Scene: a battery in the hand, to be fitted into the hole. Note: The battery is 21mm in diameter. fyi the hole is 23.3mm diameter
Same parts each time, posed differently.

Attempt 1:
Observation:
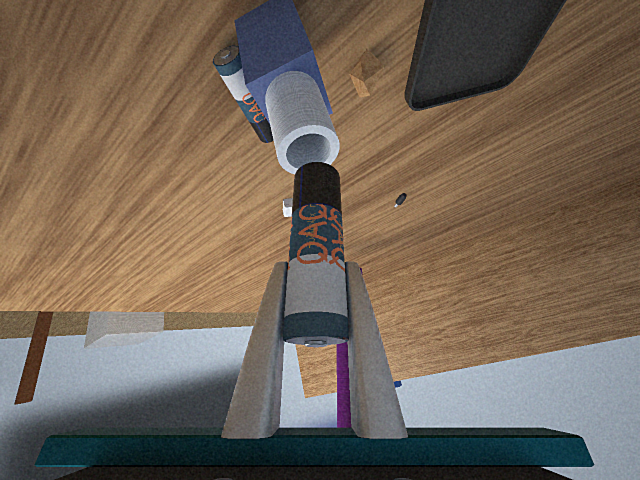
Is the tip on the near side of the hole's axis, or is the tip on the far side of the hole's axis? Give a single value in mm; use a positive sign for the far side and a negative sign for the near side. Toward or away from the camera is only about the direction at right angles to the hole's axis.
-2.7
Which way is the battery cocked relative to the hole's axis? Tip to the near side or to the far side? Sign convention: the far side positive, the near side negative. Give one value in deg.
6
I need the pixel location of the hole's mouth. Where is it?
(309, 153)
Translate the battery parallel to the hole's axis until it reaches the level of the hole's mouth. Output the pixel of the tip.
(308, 148)

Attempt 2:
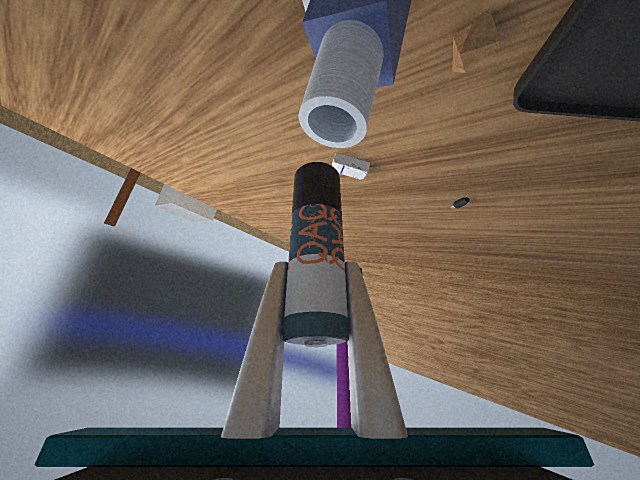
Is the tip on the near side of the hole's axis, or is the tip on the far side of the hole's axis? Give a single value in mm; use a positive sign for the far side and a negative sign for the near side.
5.9
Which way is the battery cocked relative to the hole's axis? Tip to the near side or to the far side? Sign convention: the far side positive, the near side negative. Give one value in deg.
18
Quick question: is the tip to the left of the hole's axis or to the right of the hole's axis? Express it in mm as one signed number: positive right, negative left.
-0.1
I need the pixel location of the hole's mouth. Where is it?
(332, 125)
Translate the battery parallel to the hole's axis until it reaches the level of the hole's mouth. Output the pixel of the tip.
(329, 133)

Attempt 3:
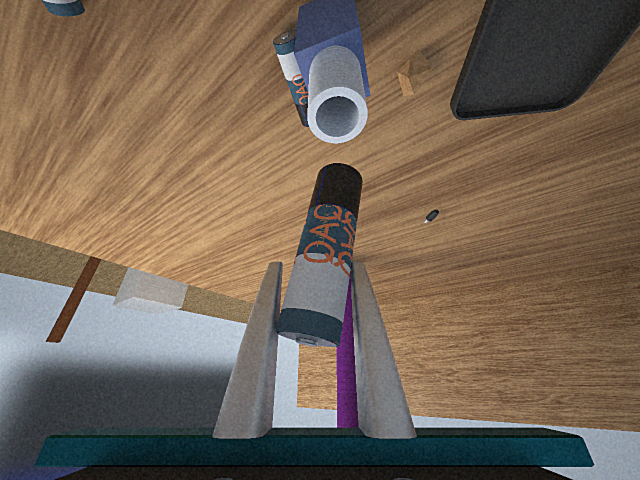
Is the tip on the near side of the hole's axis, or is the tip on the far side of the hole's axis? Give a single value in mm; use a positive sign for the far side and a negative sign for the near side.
3.0
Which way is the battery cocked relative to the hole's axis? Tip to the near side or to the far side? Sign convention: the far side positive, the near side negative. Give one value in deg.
1
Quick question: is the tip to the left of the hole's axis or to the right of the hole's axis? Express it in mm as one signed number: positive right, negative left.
-0.5
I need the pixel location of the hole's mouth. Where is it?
(337, 118)
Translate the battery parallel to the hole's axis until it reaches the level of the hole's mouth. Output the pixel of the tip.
(336, 123)

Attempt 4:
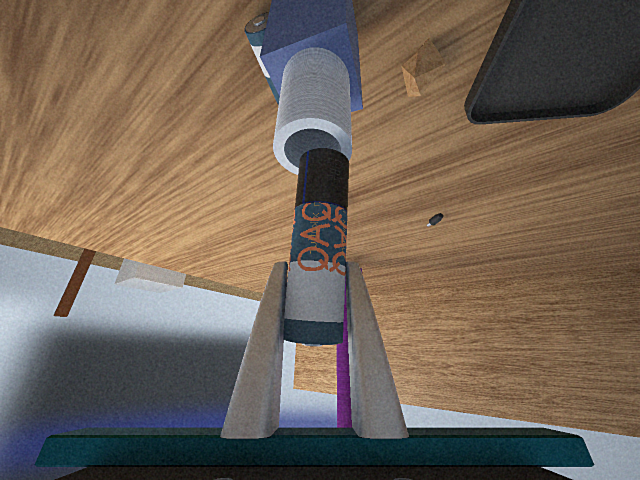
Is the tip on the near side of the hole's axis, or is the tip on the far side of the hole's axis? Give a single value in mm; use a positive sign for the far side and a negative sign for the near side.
4.3
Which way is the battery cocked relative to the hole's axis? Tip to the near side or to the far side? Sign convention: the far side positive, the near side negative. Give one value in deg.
-8
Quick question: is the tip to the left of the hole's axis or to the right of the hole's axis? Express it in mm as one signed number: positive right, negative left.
5.0
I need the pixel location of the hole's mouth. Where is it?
(312, 152)
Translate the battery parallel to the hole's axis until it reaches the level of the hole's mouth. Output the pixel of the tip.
(324, 160)

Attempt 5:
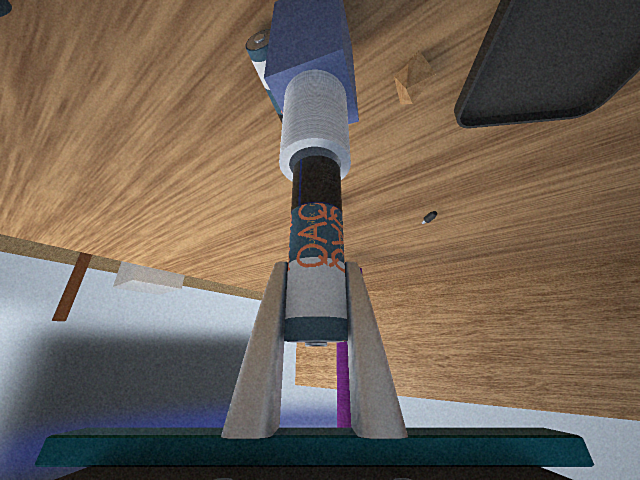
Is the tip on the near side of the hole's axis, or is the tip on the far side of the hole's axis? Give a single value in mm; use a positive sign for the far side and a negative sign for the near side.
-0.2
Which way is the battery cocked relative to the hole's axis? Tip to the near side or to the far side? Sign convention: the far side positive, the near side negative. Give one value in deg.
0
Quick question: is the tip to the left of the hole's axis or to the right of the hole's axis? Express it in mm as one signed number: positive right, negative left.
0.8
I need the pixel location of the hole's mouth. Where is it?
(315, 166)
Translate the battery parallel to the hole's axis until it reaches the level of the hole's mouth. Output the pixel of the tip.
(316, 165)

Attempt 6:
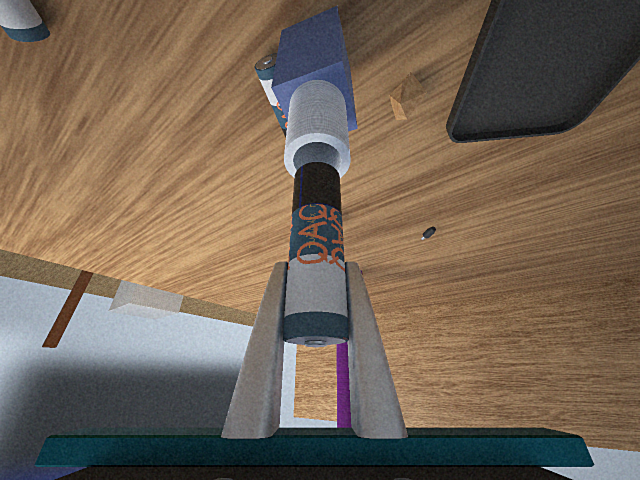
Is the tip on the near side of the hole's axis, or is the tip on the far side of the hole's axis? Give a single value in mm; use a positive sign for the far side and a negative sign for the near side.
0.0
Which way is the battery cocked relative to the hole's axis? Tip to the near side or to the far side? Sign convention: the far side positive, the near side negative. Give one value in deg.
0
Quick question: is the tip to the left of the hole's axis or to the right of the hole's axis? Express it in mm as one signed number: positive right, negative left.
0.0
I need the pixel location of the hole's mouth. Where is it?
(317, 162)
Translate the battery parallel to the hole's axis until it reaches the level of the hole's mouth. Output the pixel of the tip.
(317, 162)

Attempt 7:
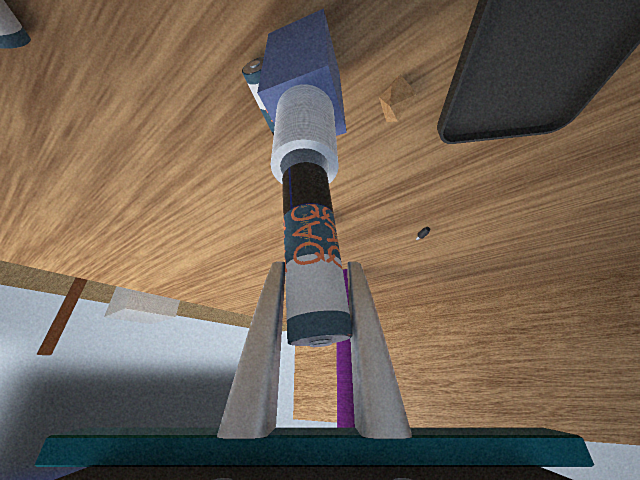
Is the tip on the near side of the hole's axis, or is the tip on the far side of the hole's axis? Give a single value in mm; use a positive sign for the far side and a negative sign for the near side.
-0.2
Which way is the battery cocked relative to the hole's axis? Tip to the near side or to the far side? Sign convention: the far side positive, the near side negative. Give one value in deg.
0
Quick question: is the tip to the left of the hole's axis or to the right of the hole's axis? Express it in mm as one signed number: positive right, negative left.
0.2
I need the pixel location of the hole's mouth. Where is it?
(304, 168)
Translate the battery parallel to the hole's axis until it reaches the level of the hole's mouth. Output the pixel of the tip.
(305, 168)

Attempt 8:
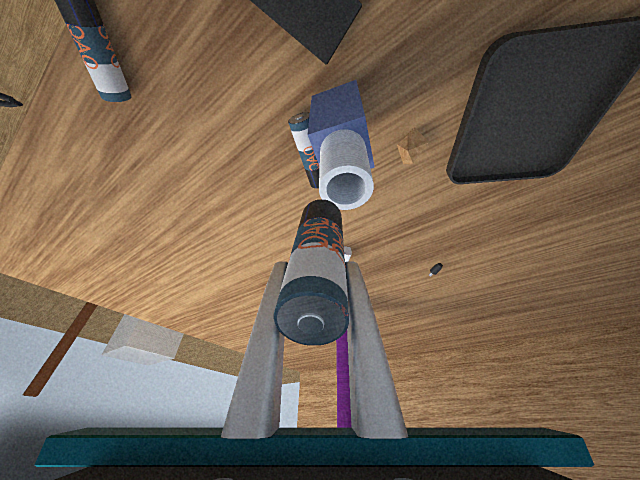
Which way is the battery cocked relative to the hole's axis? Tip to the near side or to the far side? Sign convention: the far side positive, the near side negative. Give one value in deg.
20
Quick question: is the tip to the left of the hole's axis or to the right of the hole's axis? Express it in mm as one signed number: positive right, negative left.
-14.1
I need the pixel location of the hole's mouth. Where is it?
(346, 189)
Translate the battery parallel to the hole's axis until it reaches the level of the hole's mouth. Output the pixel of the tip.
(322, 189)
